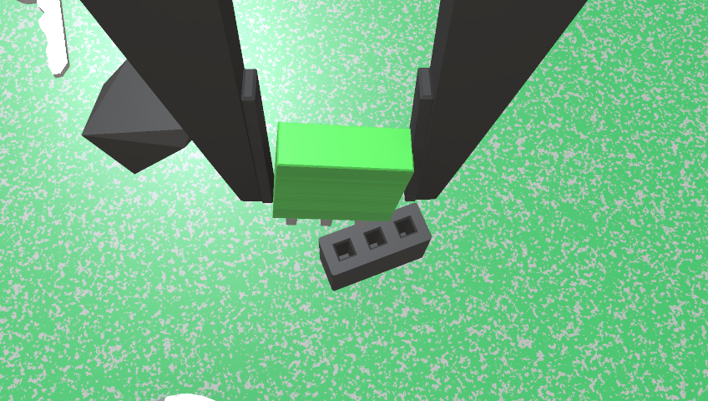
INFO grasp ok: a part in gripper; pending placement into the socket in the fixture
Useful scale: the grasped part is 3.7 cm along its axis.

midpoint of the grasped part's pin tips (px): (325, 221)
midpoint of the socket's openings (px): (375, 238)
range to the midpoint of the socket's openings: 16.2 cm
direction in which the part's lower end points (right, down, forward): [-0.14, 0.40, 0.90]
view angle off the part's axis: 23°
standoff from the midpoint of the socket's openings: 0.7 cm
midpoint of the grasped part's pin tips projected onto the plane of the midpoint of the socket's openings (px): (326, 231)
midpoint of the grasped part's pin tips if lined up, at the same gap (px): (377, 228)

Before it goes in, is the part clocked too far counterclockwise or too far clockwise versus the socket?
clockwise

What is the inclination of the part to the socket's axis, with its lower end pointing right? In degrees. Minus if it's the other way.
-6

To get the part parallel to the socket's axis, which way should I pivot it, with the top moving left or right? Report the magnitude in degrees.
left, 6°

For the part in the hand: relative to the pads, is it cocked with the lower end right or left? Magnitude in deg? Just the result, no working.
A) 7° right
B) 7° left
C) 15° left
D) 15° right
B

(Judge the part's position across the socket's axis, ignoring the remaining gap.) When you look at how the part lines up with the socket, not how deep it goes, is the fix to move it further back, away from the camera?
No

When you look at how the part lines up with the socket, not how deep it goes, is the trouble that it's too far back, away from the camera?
Yes

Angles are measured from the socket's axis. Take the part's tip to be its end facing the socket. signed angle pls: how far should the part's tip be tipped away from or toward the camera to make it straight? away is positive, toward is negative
+4°

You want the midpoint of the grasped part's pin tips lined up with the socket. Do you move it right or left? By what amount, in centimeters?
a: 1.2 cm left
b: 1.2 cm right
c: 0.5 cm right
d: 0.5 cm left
b
